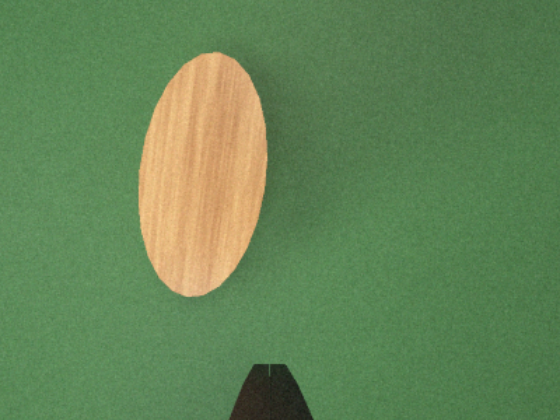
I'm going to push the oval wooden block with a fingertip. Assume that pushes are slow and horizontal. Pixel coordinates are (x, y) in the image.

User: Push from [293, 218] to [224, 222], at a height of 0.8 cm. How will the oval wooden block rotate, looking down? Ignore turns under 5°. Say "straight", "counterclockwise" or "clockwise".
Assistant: clockwise
